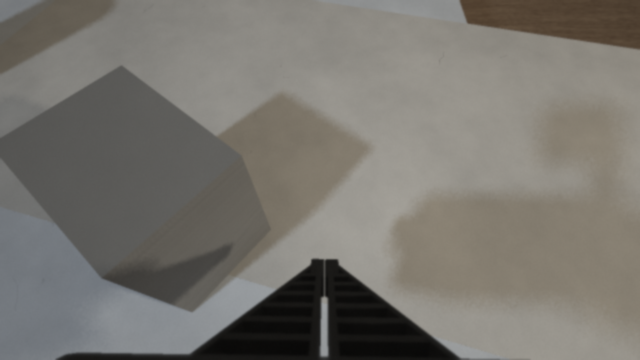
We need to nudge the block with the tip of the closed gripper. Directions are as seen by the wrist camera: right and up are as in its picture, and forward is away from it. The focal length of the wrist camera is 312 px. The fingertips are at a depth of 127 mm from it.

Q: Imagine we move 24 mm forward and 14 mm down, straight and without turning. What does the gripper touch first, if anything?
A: Nothing

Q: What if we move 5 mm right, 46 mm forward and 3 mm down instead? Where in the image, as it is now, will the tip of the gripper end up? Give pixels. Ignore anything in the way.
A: (331, 250)

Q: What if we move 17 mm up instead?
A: (324, 225)
